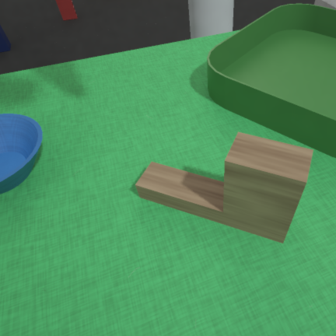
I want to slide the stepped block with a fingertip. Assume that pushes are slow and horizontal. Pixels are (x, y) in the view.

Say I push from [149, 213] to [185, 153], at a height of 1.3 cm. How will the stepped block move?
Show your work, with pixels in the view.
In the view, it goes mostly up.
The center of mass is at [239, 191]. Projected to the push's height, it's at [237, 203].
The push's line passes left of the center of mass.
Pushing up, left of the center of mass, turns it clockwise.
Answer: It slides, and turns clockwise by about 40° (seen from above).
